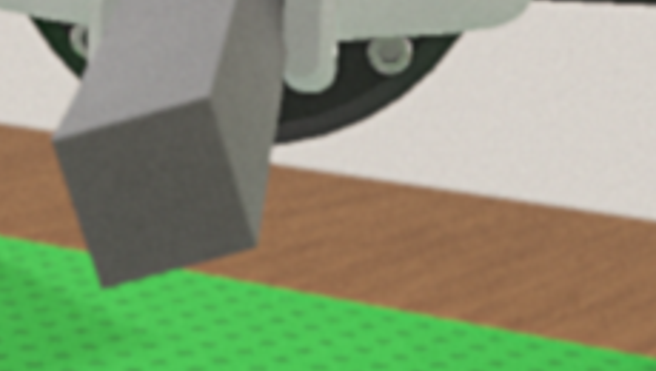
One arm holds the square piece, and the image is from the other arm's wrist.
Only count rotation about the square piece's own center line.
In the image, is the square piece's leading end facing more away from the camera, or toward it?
Toward

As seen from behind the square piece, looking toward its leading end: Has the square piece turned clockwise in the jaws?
Yes

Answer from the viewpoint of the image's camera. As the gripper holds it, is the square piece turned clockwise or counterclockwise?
Counterclockwise

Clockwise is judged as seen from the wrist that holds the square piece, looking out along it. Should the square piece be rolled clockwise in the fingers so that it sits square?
No
